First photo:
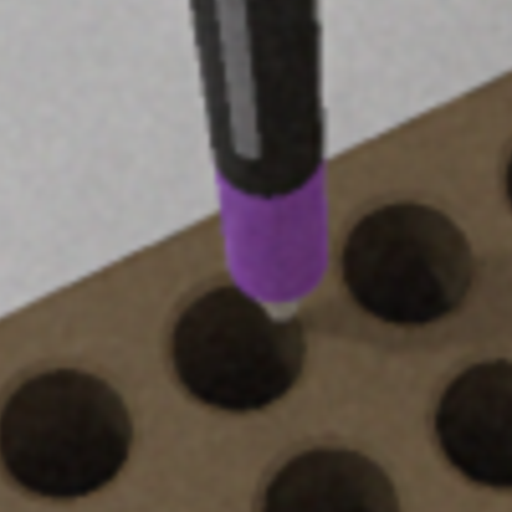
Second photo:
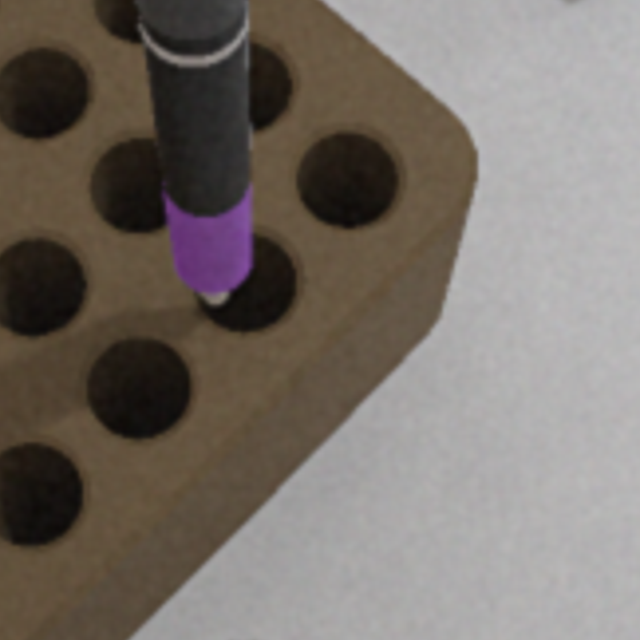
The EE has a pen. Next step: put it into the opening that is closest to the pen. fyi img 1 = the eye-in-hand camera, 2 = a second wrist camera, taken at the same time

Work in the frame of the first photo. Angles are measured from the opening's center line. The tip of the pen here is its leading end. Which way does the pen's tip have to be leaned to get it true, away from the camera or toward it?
Toward
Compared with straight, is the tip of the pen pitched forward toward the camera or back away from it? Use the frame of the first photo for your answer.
The tip is pitched back away from the camera.
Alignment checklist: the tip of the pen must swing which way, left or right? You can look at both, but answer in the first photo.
left
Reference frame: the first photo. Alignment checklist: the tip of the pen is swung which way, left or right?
right
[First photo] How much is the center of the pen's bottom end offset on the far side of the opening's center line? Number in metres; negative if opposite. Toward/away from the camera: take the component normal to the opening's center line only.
0.0018
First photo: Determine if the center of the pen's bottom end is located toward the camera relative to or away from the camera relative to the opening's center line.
Away
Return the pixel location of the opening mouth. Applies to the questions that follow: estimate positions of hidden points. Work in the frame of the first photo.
(238, 343)
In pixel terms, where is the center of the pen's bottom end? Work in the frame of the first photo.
(283, 322)
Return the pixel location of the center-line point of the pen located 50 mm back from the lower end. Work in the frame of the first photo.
(259, 51)
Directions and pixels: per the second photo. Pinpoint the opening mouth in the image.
(244, 280)
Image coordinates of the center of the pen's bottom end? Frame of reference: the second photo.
(216, 305)
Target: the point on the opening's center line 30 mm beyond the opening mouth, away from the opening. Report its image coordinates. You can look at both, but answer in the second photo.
(231, 184)
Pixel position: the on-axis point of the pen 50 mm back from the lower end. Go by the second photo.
(201, 106)
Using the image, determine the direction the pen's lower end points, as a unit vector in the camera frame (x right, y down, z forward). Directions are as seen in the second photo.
[0.03, 0.38, 0.93]
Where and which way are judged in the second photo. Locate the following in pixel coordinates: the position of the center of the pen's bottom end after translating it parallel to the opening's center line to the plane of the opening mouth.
(216, 306)
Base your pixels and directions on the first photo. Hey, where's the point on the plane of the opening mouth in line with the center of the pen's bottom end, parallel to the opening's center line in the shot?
(283, 323)
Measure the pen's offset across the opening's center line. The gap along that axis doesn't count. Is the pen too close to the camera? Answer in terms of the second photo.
Yes.
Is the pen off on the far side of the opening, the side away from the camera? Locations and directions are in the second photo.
No
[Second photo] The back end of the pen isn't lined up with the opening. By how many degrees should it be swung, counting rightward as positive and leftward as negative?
-2.1°
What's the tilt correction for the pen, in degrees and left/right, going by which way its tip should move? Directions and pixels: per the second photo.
2.1° right
